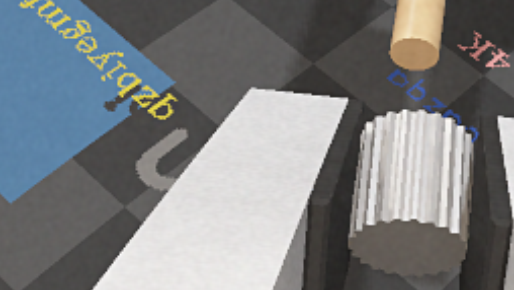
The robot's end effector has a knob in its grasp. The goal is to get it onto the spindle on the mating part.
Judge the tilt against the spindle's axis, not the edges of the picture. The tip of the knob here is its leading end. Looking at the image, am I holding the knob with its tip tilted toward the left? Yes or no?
Yes
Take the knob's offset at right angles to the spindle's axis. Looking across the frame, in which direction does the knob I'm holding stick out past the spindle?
To the right.
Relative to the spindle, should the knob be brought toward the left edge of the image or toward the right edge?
It should be brought toward the left edge.
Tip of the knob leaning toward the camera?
Yes
